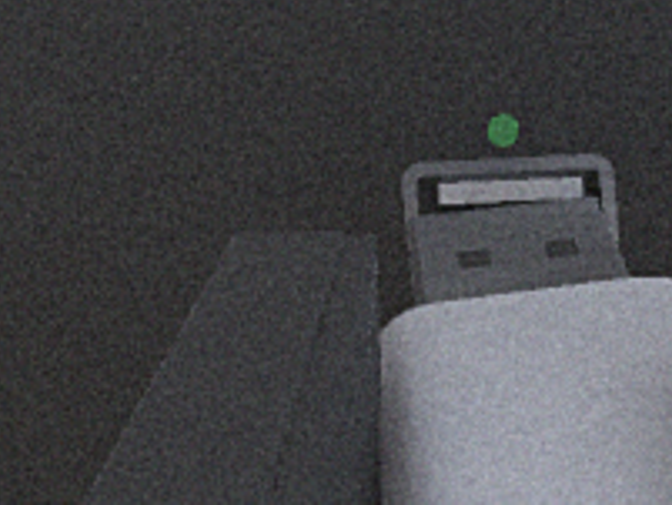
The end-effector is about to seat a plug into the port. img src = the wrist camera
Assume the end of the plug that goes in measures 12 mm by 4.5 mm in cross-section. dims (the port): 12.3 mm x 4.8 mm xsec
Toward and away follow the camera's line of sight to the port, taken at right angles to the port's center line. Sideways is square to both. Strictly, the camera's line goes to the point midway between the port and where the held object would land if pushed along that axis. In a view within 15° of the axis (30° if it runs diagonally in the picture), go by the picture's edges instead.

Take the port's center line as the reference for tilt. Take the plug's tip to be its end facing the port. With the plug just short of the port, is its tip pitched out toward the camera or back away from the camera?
Out toward the camera

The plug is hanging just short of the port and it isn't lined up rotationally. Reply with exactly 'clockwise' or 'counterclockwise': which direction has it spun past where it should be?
clockwise

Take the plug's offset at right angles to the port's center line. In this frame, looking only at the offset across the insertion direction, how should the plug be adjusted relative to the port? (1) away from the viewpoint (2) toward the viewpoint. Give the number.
2

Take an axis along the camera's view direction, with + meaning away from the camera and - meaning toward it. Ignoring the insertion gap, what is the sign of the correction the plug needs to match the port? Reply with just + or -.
-

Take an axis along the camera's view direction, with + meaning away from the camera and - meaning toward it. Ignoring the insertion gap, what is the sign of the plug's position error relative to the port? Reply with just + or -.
+

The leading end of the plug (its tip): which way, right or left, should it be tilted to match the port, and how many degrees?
Right, 20°

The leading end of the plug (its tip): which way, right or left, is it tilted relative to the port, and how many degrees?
Left, 20°

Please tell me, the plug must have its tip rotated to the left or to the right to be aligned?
To the right.
